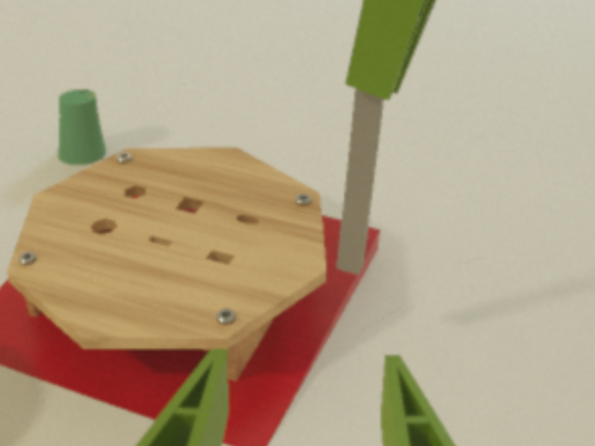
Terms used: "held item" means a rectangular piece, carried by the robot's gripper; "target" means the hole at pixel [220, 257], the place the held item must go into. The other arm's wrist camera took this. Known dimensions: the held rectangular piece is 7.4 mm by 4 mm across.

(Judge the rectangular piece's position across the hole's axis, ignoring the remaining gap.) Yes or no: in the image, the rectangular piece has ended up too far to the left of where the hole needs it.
No
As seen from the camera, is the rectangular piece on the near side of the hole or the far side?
near
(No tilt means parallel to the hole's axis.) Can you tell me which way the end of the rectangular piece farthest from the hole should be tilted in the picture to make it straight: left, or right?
Left
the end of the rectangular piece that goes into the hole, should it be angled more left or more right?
right
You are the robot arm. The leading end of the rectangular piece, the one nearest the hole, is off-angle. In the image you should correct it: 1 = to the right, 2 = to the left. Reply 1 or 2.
1
